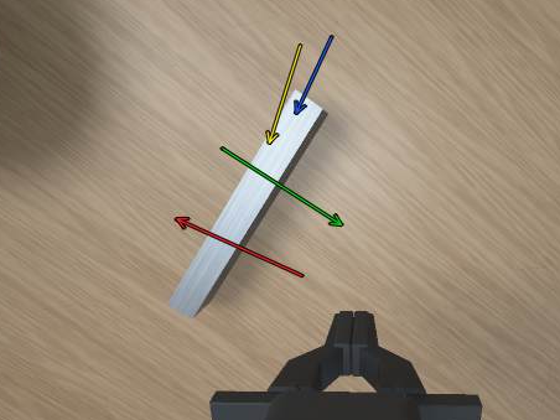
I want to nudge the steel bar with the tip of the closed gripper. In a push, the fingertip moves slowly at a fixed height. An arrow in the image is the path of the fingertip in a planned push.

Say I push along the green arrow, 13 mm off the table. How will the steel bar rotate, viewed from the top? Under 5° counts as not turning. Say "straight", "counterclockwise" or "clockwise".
clockwise

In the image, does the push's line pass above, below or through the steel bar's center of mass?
Above it

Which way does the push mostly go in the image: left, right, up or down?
right
